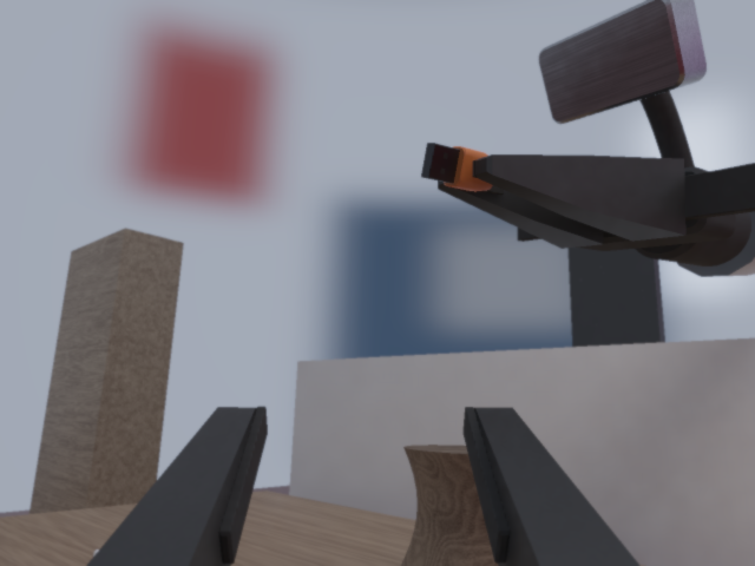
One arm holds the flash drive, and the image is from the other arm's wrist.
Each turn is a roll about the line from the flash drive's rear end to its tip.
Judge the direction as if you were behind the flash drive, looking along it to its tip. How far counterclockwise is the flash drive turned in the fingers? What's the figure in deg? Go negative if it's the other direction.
15
